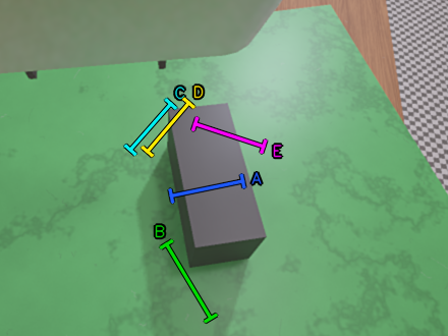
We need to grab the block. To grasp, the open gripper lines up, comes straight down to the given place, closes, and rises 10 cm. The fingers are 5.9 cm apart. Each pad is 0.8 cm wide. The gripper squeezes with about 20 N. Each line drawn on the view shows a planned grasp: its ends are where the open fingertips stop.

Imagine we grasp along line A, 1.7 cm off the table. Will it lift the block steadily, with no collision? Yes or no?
Yes
